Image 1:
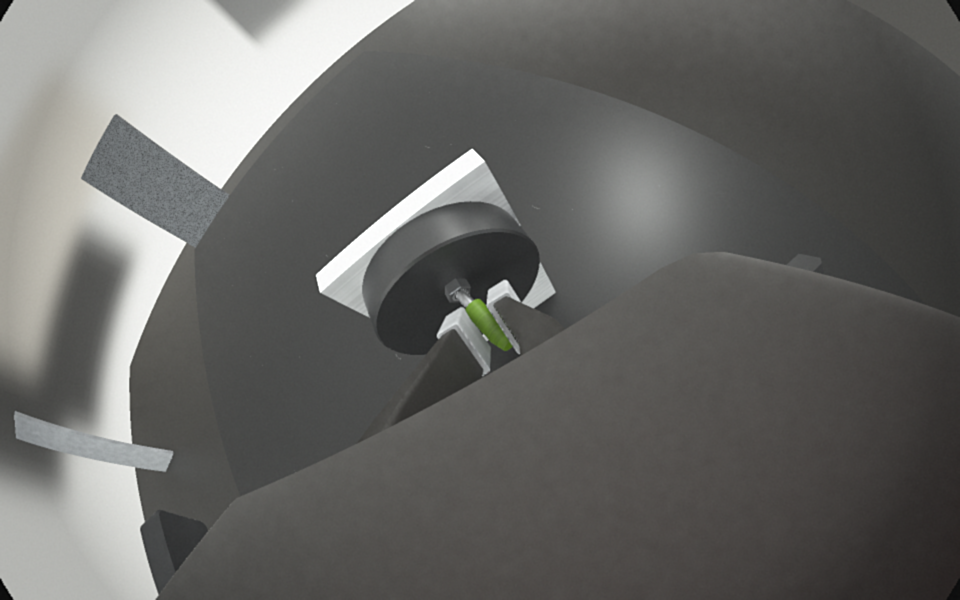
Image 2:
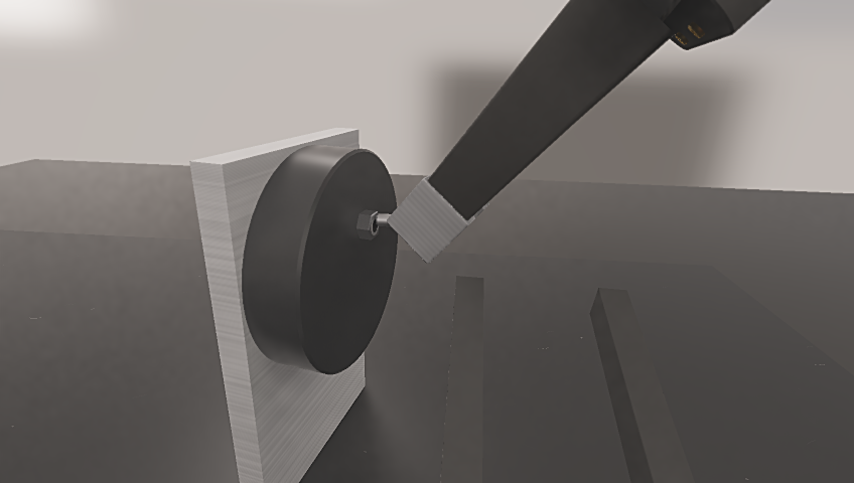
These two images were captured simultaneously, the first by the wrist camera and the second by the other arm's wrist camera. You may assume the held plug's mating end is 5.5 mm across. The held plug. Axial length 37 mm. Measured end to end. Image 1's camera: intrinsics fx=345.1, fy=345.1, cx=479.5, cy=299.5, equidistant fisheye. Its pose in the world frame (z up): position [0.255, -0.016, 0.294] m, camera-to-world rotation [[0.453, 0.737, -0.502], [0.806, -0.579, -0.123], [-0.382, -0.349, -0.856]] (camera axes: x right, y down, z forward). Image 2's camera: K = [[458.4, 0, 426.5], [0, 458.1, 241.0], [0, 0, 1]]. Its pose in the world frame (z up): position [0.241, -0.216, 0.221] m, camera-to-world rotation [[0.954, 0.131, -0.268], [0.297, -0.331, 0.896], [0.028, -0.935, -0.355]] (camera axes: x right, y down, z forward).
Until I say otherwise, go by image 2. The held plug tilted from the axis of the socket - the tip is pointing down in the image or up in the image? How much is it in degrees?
Down, 4 degrees
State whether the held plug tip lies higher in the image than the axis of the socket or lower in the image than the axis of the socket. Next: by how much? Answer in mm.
Higher, 2.6 mm
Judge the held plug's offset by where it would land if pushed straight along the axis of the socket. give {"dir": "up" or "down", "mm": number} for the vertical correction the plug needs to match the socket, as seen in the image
{"dir": "down", "mm": 2.6}
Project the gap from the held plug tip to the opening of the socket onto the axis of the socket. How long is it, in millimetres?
0.5 mm
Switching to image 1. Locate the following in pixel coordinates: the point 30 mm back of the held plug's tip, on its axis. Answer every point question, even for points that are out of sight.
[499, 334]
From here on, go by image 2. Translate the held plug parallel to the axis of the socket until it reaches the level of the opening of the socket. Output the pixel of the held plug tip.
[375, 219]
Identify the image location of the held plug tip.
[376, 219]
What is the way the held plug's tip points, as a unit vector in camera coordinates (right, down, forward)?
[-0.99, -0.06, 0.09]
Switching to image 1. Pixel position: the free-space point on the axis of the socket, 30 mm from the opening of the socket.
[489, 344]
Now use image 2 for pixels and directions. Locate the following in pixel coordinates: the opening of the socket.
[375, 225]
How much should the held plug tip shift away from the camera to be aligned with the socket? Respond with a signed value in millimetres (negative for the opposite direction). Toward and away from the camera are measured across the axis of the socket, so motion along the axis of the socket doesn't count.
+0.3
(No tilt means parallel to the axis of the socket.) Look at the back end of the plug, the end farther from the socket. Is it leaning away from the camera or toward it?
Away
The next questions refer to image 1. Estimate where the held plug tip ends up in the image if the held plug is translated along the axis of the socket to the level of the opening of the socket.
[459, 292]
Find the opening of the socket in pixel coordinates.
[460, 295]
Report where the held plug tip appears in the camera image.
[459, 293]
